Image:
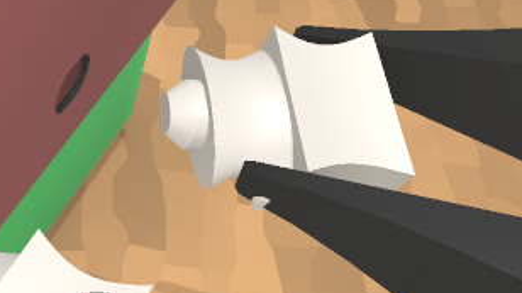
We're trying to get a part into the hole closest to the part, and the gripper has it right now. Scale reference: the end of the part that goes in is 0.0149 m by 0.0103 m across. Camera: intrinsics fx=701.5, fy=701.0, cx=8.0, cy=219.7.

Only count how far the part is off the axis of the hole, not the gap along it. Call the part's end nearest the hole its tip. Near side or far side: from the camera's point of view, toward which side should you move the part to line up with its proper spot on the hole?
Far side
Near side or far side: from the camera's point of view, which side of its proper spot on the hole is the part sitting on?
Near side
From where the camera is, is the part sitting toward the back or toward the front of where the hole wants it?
front
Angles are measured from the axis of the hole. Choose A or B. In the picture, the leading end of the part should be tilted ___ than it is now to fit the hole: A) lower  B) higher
B
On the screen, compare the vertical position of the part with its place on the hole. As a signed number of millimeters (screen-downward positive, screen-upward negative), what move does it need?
+2 mm
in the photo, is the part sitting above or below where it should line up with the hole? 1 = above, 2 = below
1
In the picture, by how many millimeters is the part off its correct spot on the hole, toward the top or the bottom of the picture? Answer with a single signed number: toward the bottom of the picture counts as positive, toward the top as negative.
-2 mm
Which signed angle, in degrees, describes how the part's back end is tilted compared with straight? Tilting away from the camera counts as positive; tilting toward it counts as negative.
+29.1°
